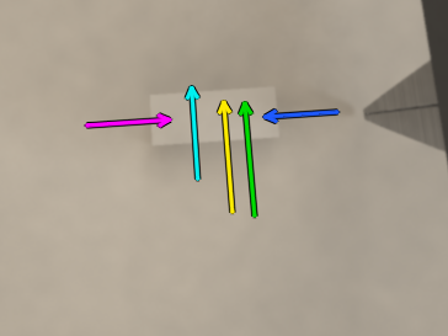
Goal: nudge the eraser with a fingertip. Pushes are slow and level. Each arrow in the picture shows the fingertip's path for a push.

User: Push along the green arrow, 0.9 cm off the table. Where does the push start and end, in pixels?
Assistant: From [254, 215] to [244, 103]

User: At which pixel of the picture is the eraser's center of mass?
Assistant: [213, 116]

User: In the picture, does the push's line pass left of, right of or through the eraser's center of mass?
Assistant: Right of it

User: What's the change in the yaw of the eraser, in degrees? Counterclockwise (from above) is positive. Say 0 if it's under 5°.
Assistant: 30
